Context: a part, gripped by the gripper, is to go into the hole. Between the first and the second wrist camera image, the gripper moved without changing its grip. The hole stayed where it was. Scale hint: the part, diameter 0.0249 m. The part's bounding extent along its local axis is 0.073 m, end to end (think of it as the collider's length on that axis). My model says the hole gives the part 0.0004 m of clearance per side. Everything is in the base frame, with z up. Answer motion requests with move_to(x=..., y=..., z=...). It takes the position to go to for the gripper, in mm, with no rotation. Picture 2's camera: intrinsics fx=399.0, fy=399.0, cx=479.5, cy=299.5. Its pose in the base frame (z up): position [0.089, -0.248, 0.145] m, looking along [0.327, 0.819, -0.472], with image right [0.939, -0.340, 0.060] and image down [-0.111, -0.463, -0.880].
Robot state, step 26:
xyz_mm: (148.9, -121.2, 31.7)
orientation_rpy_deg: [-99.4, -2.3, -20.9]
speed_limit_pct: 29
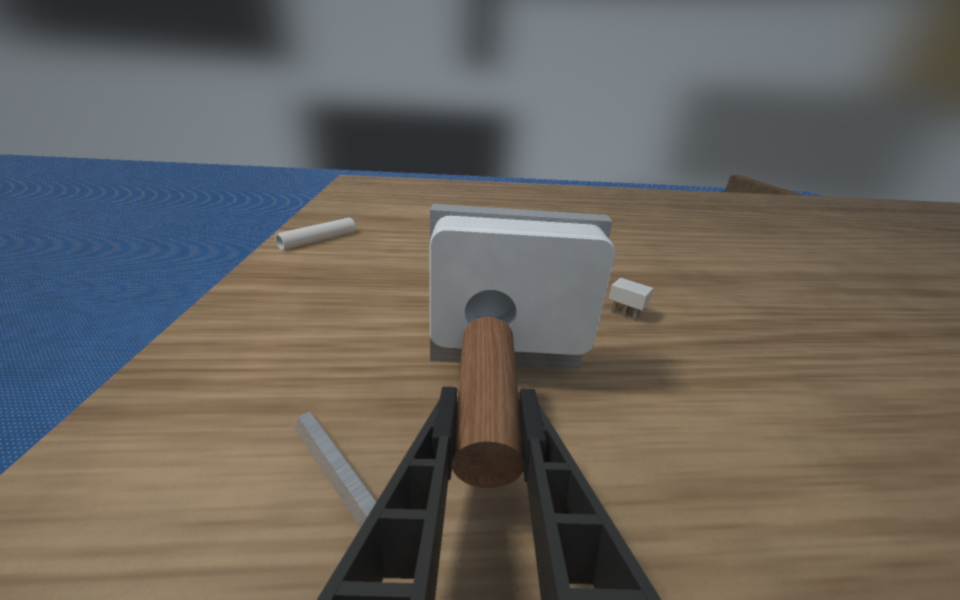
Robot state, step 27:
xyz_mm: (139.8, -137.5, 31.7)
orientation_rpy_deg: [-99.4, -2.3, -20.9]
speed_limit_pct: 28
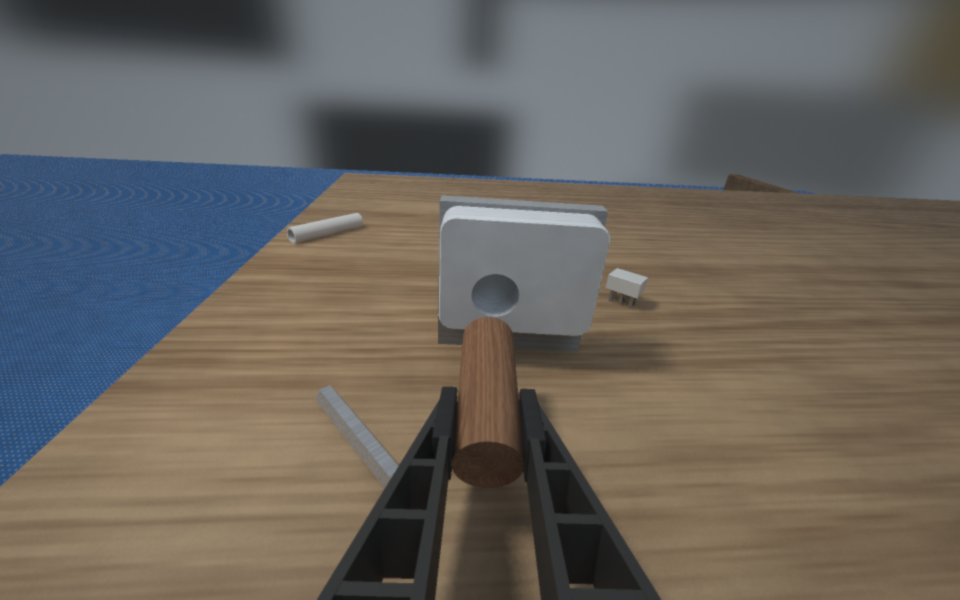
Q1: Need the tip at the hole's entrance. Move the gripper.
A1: move_to(x=151.0, y=-116.9, z=43.2)
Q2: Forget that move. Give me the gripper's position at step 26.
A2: (148.9, -121.2, 31.7)
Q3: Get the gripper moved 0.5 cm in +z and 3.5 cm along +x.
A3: move_to(x=174.8, y=-137.5, z=36.7)
